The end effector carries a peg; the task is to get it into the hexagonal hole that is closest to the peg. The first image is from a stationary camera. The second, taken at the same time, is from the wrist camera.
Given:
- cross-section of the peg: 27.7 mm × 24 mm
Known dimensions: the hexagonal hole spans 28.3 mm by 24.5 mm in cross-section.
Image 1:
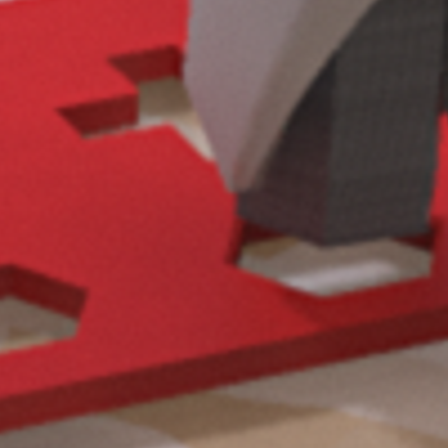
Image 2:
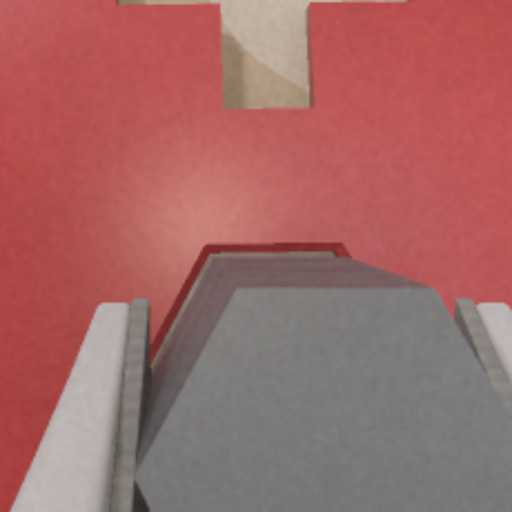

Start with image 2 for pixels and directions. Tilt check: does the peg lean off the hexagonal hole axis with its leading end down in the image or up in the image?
Up

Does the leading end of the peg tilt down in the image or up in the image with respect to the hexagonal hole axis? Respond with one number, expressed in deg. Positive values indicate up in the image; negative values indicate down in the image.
2.0

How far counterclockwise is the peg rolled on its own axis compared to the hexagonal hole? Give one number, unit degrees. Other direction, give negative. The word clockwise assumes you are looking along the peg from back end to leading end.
-0.9

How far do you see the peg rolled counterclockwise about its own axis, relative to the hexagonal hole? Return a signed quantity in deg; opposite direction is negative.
-0.9

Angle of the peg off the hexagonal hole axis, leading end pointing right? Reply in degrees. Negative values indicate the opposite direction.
-1.8

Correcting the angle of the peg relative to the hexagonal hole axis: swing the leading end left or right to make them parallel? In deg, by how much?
Right, 1.8°
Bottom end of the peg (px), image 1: [335, 198]
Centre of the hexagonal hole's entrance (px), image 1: [335, 240]
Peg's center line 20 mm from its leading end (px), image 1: [346, 54]
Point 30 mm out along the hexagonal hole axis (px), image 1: [339, 22]
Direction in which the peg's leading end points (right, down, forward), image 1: [0.02, 0.85, 0.53]
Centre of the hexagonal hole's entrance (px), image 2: [277, 370]
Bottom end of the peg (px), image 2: [282, 379]
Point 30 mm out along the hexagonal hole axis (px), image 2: [308, 427]
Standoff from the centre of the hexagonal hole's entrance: 5.9 mm
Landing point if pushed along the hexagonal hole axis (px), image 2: [277, 370]
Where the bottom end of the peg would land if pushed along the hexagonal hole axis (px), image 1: [335, 240]
